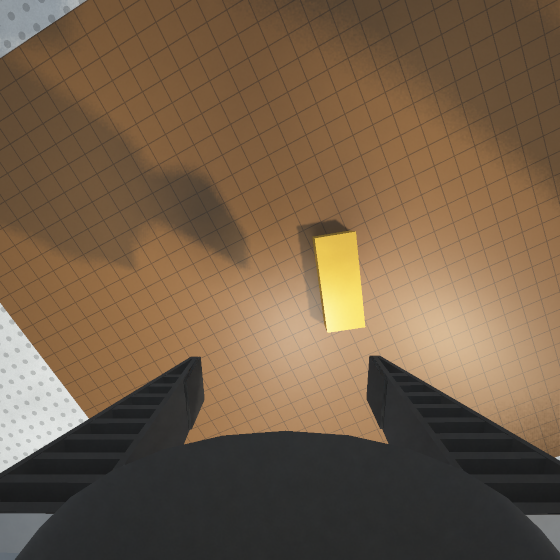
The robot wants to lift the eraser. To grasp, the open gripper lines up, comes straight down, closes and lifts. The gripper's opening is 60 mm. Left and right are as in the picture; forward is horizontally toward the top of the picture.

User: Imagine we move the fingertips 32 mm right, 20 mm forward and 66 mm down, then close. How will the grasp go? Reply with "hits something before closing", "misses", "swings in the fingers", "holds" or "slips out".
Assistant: holds
